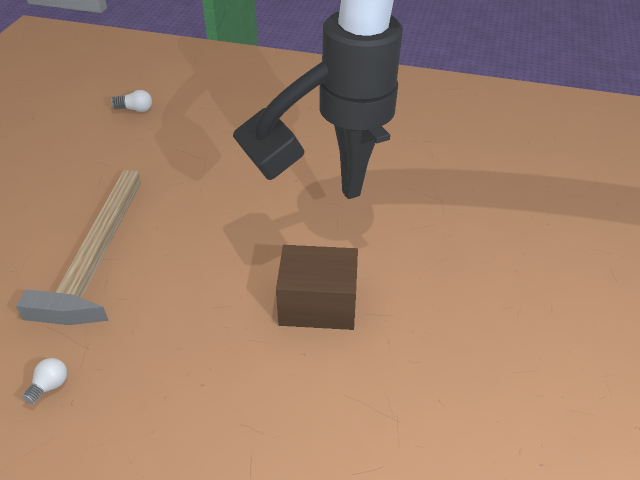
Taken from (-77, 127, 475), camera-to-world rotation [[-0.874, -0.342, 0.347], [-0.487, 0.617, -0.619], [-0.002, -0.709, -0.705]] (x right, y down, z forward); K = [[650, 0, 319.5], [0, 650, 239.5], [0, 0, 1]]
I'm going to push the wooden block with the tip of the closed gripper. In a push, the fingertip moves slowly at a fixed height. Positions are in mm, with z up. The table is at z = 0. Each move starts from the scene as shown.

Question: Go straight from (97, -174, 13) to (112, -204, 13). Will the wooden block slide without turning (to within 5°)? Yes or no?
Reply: Yes

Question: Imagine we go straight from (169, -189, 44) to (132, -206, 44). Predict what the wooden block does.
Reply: It slides along with almost no turn.

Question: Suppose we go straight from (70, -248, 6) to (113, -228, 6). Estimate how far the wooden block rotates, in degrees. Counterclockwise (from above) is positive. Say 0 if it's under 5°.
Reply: 30

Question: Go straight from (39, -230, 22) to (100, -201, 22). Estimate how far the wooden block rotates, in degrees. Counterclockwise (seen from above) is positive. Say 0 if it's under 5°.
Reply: -22

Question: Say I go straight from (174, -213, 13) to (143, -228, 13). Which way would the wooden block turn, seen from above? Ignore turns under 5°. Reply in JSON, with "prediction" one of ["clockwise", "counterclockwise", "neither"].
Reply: {"prediction": "clockwise"}

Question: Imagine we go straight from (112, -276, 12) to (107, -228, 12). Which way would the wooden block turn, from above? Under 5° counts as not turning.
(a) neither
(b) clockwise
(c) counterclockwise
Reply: b

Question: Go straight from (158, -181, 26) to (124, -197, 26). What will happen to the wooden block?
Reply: It slides, and turns counterclockwise by about 20° (seen from above).

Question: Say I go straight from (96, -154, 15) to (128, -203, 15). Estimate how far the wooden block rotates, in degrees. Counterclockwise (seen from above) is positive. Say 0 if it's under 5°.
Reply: -36

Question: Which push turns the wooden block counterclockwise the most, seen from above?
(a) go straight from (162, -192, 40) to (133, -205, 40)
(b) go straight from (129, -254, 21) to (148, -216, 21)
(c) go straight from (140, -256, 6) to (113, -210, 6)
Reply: (b)
